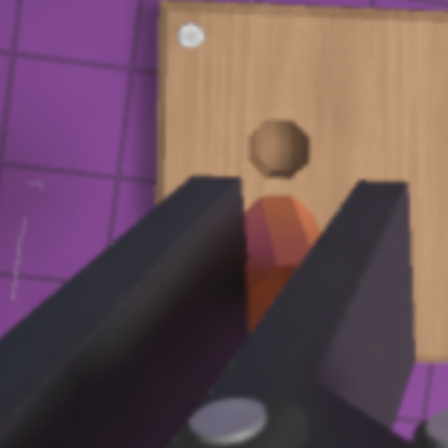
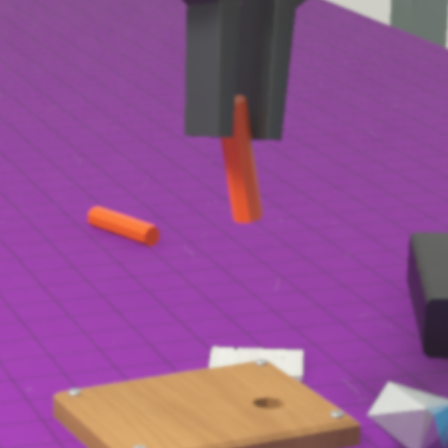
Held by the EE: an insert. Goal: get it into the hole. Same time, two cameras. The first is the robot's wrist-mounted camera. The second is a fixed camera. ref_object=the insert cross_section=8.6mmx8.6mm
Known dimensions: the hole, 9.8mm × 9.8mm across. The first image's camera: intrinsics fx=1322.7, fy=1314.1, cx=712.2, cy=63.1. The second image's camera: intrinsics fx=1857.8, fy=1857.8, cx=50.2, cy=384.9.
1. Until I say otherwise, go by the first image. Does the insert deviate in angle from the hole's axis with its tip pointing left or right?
left
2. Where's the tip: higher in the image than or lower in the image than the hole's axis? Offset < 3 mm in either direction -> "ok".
ok
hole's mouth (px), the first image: (278, 149)
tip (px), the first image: (276, 229)
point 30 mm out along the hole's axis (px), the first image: (245, 180)
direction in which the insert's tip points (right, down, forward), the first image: [-0.36, -0.08, 0.93]
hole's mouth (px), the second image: (269, 402)
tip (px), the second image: (248, 217)
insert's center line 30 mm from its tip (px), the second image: (233, 126)
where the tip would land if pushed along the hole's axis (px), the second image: (242, 407)
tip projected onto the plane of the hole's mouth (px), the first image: (336, 151)
